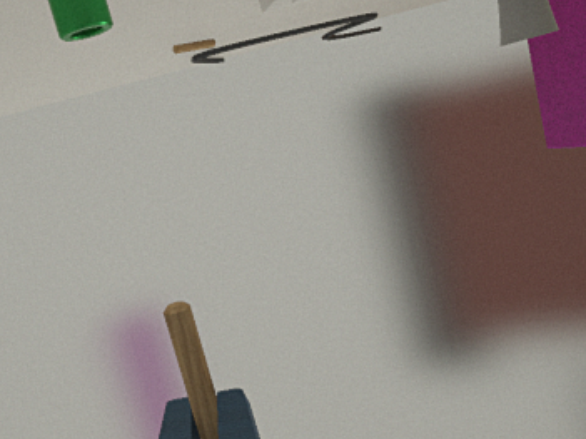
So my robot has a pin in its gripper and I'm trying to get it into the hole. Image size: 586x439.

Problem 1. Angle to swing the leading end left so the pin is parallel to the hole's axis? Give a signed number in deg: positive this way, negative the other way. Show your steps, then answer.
Leading end at (175, 304)
20 mm back along its center line: (203, 400)
If it were straight, that would be at (203, 400)
The difference has a component of 0.4 px left
At about 5.17 px/mm, that's 0.4 / 5.17 = 0.1 mm
Its back end leans asin(0.1 / 20) = 0° that way
Final answer: 0
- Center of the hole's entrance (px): (87, 33)
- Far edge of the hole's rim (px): (88, 36)
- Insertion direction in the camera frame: [-0.27, -0.95, -0.15]
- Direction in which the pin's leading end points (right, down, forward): [-0.27, -0.95, -0.14]
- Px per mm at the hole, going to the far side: 1.2
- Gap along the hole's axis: 51.5 mm
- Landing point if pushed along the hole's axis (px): (94, 31)
